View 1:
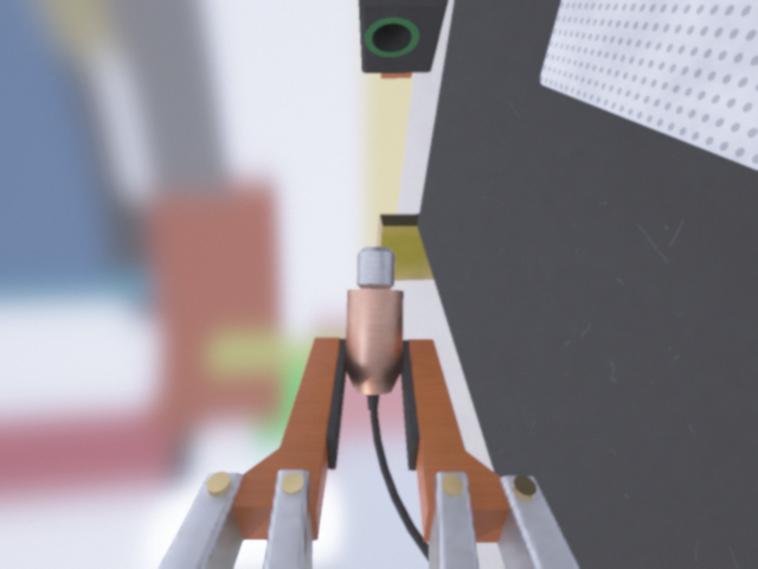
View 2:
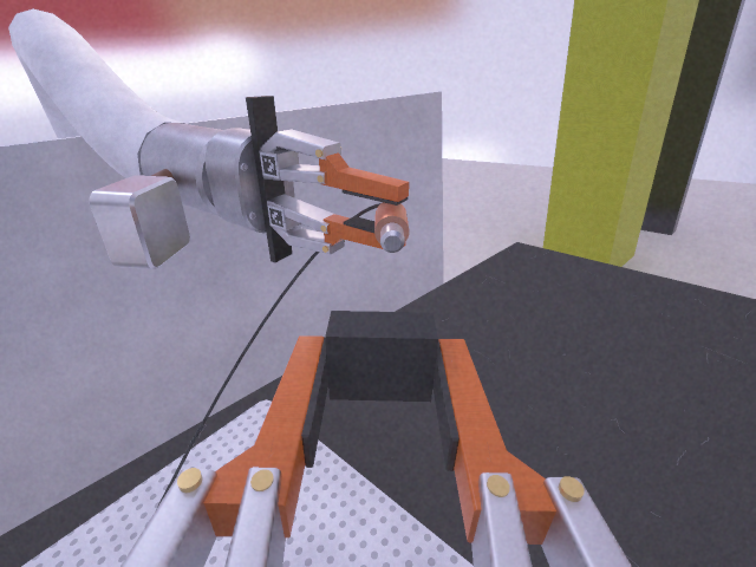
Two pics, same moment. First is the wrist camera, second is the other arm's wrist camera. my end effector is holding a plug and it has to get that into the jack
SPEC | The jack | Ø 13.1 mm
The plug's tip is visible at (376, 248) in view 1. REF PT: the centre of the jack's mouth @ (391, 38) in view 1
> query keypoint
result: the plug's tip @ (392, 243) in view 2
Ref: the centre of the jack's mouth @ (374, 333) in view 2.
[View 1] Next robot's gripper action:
Tilt the plug's tail end 3 degrees right, pivoting on its tip. Shift the plug 6.9 mm right and 7.2 mm toward the camera. Then guide it straight in.
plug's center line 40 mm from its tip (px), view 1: (373, 370)
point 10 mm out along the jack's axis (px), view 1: (392, 68)
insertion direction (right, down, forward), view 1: [-0.02, -1.00, 0.06]
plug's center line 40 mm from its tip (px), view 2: (390, 214)
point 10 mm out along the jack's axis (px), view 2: (375, 317)
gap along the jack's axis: 67.2 mm
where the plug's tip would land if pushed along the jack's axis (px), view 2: (396, 318)
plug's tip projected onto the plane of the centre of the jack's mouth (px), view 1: (371, 54)

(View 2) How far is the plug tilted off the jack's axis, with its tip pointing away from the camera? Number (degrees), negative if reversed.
3

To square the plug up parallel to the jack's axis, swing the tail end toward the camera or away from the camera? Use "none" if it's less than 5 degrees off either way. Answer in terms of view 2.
none
